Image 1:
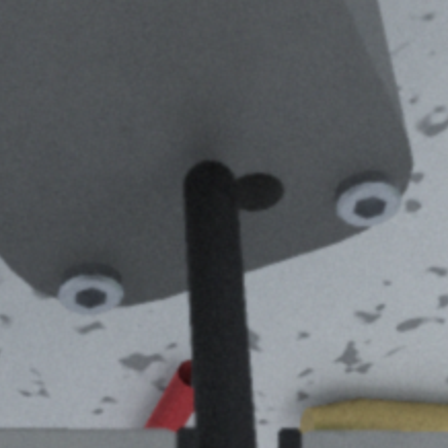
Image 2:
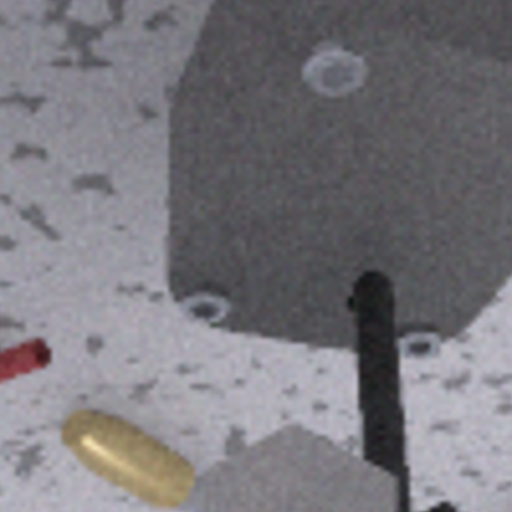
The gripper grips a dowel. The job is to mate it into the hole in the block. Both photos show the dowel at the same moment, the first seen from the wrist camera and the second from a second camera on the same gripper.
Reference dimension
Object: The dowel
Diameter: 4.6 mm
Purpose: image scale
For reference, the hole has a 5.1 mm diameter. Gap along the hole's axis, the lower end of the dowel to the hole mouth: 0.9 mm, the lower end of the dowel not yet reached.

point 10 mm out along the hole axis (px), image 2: (375, 372)
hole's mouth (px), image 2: (367, 302)
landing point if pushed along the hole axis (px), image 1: (207, 159)
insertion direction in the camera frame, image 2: [-0.14, -0.77, 0.62]
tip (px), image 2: (371, 275)
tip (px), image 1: (208, 166)
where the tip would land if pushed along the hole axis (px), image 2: (370, 269)
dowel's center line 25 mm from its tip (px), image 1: (224, 418)
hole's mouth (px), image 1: (255, 192)

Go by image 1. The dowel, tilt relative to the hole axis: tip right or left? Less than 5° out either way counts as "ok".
ok

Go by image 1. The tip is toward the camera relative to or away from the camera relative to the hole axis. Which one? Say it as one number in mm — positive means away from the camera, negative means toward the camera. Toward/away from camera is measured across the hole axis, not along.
-5.0

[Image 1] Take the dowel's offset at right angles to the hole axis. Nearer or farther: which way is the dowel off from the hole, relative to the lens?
Nearer
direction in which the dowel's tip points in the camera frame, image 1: [-0.10, -0.73, 0.67]
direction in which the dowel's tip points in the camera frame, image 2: [-0.10, -0.78, 0.62]

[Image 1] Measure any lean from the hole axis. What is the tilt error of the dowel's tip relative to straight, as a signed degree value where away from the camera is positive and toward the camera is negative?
-2°

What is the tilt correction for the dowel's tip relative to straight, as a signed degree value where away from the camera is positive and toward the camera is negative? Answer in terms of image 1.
+2°

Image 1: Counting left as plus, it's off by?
3.8 mm
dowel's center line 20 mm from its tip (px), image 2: (382, 428)

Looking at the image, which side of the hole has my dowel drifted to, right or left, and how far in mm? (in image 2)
Right, 0.9 mm

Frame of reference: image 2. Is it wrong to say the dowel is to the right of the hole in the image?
No
